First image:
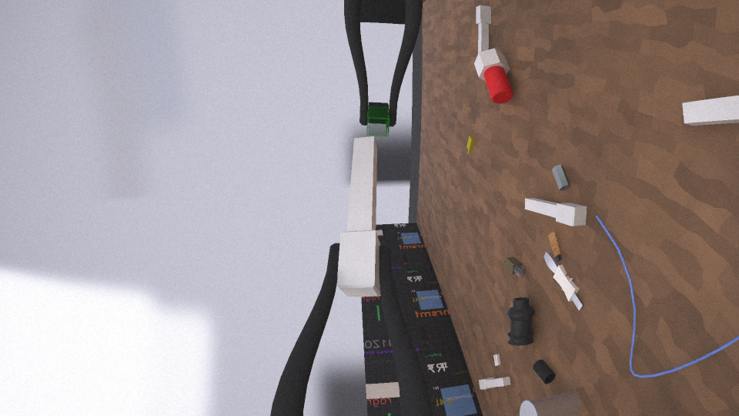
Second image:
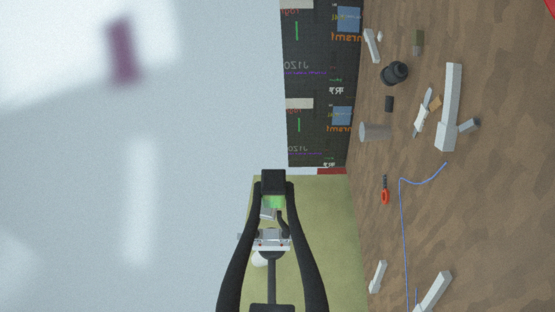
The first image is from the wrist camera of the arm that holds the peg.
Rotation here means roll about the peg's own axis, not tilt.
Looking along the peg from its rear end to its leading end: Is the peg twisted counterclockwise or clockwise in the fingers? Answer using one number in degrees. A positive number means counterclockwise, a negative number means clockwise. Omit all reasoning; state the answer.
12
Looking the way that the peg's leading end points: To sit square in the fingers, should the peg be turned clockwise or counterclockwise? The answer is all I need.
Clockwise
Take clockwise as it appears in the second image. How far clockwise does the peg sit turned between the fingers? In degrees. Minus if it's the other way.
12
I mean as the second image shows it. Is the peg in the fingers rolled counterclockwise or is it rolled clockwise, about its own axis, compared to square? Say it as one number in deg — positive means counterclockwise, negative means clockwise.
-12
